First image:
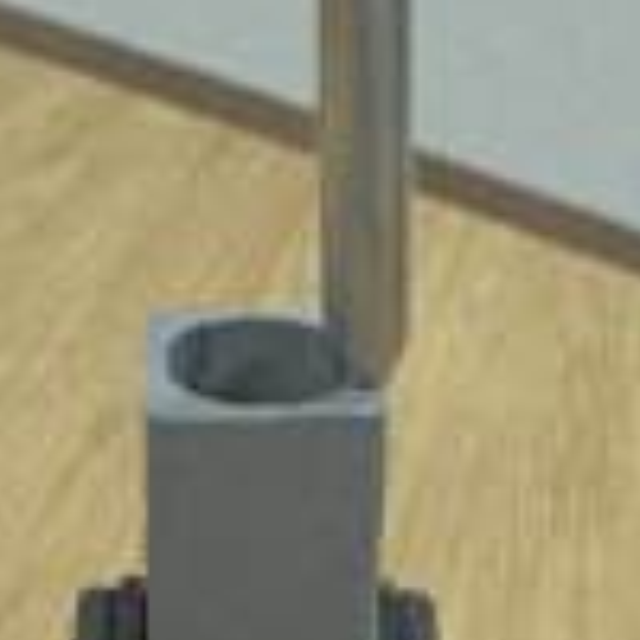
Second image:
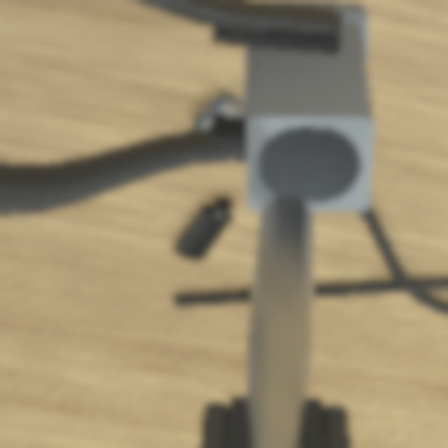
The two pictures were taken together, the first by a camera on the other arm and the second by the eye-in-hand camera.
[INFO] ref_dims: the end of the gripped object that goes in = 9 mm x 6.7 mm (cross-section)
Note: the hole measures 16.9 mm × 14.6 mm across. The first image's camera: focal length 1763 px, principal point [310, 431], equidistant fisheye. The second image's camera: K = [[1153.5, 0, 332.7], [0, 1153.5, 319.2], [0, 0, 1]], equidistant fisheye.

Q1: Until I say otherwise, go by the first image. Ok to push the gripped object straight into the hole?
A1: No. Tilt the gripped object's rear end 3° right and 2° away from the camera, pivoting on its leading end. Twist it 2° counterclockwise, as seen from its rear end. Shift the gripped object 8 mm left. Then guide it straight in.
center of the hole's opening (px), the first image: [260, 359]
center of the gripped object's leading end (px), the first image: [365, 373]
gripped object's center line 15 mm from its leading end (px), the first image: [365, 188]
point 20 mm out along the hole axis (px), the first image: [265, 110]
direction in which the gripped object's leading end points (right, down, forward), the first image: [0.02, 0.88, 0.48]
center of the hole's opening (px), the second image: [309, 165]
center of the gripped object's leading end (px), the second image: [287, 206]
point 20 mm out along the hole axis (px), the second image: [311, 236]
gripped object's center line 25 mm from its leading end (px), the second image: [282, 293]
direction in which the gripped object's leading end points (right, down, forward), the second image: [0.00, -0.59, 0.80]
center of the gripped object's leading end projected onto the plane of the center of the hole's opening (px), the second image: [287, 205]
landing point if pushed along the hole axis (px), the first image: [365, 377]
